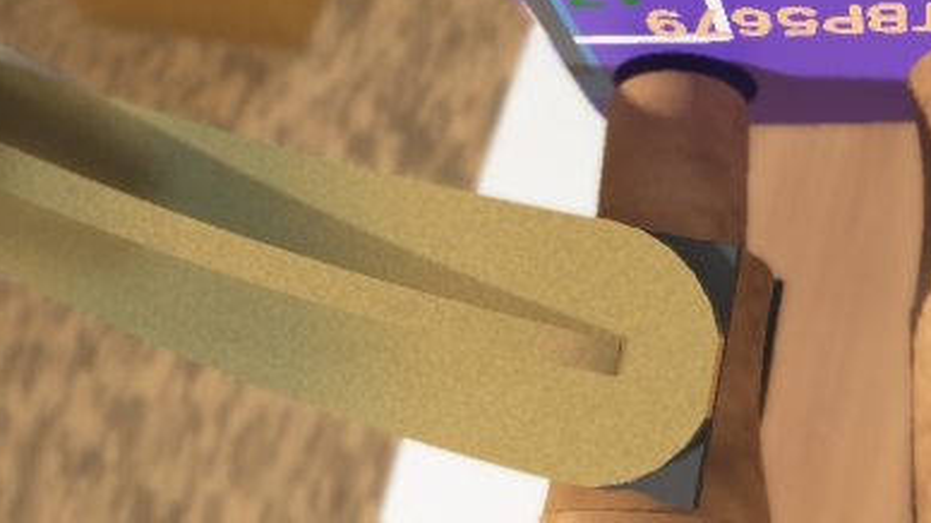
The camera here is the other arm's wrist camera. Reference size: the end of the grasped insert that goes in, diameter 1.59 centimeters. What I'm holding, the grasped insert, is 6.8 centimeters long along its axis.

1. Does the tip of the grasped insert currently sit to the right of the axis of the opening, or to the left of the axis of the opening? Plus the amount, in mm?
0.5 mm left
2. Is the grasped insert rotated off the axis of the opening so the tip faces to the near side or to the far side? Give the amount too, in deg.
6 deg to the far side
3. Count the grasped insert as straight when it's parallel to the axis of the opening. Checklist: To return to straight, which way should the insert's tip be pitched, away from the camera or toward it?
The tip should be pitched 6° toward the camera.
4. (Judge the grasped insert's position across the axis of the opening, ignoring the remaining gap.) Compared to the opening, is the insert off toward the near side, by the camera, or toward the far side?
Toward the near side, 1.6 mm.
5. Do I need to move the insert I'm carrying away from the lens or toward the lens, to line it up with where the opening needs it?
I need to move it away from the lens.
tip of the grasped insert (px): (679, 107)
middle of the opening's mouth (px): (685, 86)
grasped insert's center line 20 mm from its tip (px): (668, 275)
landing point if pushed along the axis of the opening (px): (681, 79)
